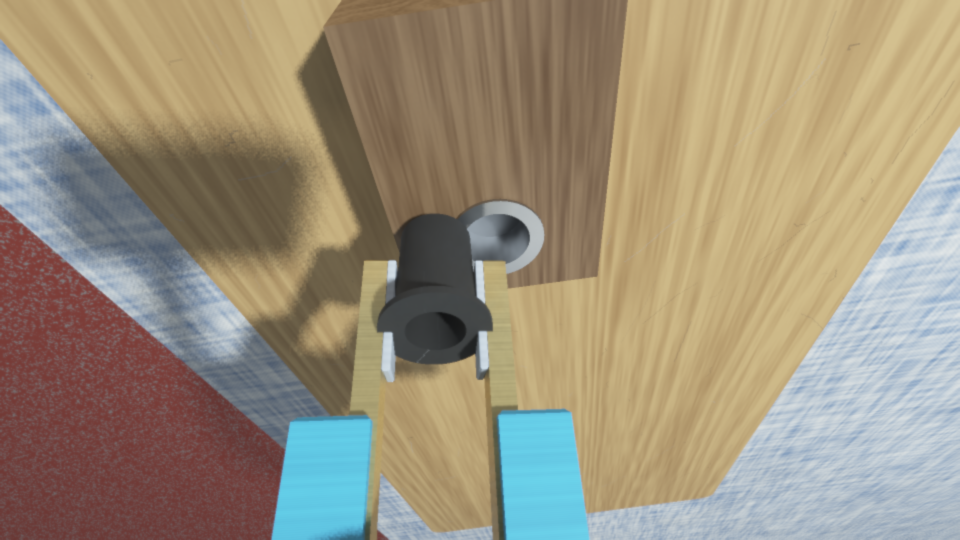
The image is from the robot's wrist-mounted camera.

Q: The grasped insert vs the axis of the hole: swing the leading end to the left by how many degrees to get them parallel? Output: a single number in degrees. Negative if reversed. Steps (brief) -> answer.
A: Leading end at (435, 241)
30 mm back along its center line: (435, 320)
If it were straight, that would be at (435, 320)
The difference has a component of 0.0 px to the right
At about 4.08 px/mm, that's 0.0 / 4.08 = 0.0 mm
Its tail end leans asin(0.0 / 30) = 0° that way
Answer: 0

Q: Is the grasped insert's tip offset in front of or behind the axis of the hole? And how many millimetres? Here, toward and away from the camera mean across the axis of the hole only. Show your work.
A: Leading end at (435, 241), hole at (496, 241)
Gap along the axis ≈ 1.6 mm
Pushed straight in, it lands at (435, 238)
Its miss has a component of 7.8 px toward the viewer
Scale that way ≈ 2.55 px/mm
Offset = 7.8 / 2.55 = 3.1 mm
Answer: 3.1 mm in front

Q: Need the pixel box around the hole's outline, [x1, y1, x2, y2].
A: [462, 213, 529, 265]

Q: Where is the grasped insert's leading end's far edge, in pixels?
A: (439, 266)

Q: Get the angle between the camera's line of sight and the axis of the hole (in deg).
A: 41

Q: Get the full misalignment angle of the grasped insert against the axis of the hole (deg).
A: 0

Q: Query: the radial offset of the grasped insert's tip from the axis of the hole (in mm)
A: 18.4
